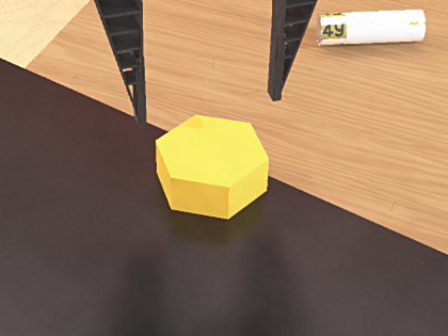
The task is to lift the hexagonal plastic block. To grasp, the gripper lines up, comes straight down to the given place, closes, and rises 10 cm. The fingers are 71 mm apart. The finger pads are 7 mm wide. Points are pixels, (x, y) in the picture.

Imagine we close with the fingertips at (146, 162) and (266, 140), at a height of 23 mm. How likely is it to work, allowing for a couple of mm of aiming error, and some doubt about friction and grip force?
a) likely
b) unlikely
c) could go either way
c
